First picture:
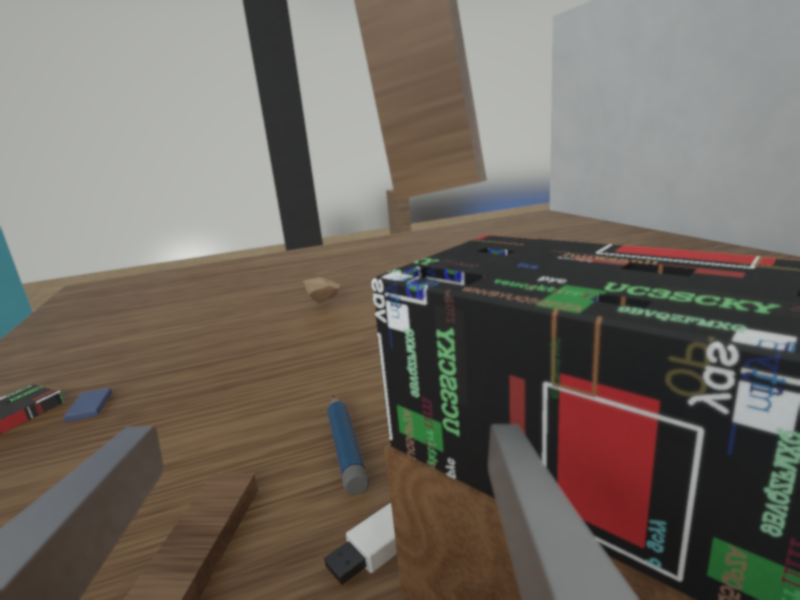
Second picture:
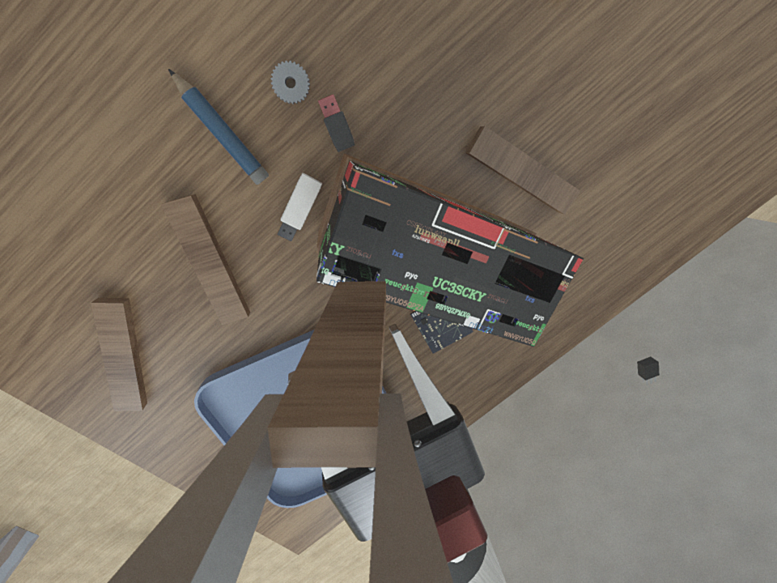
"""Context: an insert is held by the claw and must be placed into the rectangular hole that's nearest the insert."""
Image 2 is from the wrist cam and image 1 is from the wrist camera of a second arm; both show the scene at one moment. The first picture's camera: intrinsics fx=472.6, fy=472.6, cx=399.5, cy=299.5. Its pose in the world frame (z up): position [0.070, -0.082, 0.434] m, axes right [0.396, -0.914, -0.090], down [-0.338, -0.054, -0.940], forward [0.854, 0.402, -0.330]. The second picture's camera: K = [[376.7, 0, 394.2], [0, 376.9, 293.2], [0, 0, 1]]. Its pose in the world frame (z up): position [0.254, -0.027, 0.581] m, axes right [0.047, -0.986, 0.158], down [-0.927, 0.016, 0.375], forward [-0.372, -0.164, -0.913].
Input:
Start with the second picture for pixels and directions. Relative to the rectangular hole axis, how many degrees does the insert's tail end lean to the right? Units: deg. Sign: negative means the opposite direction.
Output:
-8

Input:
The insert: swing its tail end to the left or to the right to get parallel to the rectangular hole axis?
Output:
right

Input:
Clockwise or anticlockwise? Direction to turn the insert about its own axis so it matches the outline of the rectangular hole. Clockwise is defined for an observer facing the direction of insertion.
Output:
clockwise

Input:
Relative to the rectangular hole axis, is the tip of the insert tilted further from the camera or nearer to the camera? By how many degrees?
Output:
further, 5 degrees

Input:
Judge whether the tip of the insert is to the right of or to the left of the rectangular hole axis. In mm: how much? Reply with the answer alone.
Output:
right, 0.7 mm

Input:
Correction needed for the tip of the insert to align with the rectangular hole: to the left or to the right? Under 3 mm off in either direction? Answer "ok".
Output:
ok

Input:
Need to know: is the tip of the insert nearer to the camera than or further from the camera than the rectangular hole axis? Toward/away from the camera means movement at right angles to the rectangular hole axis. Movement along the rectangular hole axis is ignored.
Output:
further

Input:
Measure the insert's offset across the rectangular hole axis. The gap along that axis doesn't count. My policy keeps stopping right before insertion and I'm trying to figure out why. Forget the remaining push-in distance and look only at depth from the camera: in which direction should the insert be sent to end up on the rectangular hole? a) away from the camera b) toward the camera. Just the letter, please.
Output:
b
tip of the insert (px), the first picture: (441, 190)
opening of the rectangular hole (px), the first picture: (444, 273)
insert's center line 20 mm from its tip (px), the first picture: (426, 110)
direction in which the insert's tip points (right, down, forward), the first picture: [0.21, 0.96, 0.21]
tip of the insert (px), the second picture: (362, 292)
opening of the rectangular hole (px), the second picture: (356, 271)
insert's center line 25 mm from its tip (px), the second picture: (357, 311)
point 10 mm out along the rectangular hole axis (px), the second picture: (357, 278)
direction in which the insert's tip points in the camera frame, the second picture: [-0.01, -0.32, 0.95]
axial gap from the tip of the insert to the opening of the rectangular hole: 23.1 mm
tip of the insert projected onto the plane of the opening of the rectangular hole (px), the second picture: (358, 275)
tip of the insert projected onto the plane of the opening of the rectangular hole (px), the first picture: (446, 275)
